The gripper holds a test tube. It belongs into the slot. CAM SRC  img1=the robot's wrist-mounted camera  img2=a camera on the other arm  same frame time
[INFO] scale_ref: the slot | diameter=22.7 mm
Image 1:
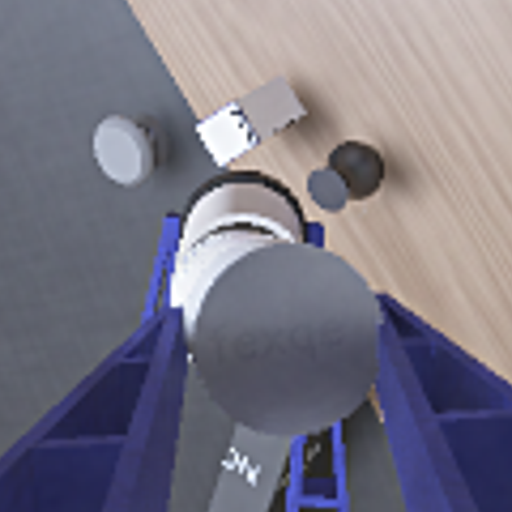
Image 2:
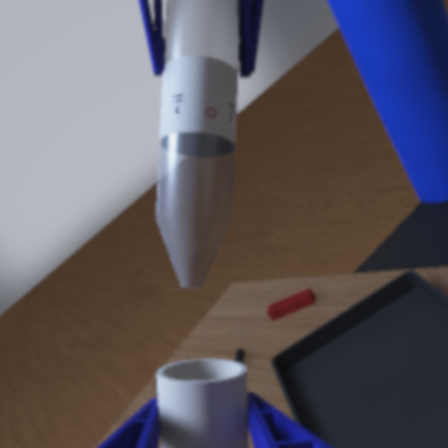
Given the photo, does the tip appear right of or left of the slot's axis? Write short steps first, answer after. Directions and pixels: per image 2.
Tip at (191, 288), slot at (201, 369)
Gap along the axis ≈ 23.3 mm
Pushed straight in, it lands at (194, 367)
Its miss has a component of 7.2 px left
Scale that way ≈ 3.45 px/mm
Offset = 7.2 / 3.45 = 2.1 mm
=> Left

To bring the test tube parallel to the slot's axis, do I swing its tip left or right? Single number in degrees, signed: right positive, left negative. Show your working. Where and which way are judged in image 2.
Tip at (191, 288)
50 mm back along its center line: (199, 114)
If it were straight, that would be at (182, 104)
The difference has a component of 16.3 px right
At about 3.59 px/mm, that's 16.3 / 3.59 = 4.5 mm
Its tail end leans asin(4.5 / 50) = 5° that way, so its tip points left
=> 5

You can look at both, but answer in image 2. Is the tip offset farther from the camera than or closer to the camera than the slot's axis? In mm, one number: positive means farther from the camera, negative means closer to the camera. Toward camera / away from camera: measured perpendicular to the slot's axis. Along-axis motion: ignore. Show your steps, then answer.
Image 2: tip at (191, 288), slot at (201, 369)
Image 1: tip at (229, 290), slot at (241, 280)
Let g be the gap along the axis, d the offset away from image 2's camera, and s the offset to the right in image 2
s ≈ -2.1 mm
In image 2 it looks 23.4 mm out along the axis: 0.97 g + 0.26 d = 23.4
In image 1 it looks 1.8 mm out along the axis: 0.23 g - 0.97 d + 0.02 s = 1.8
Solving: g = 23.2 mm, d = 3.6 mm
=> 3.6

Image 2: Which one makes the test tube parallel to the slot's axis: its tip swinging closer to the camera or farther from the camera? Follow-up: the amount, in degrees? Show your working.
If it were straight, the test tube would be seen about 84° from end-on
It's seen about 94° from end-on
Its tail end leans 94 - 84 = 10° farther from the camera, so its tip points closer to the camera
=> Farther, 10 deg
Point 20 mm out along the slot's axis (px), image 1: (240, 307)
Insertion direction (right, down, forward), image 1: [-0.06, -0.12, 0.99]
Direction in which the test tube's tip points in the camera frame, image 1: [-0.17, 0.05, 0.98]
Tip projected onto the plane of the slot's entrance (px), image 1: (231, 261)
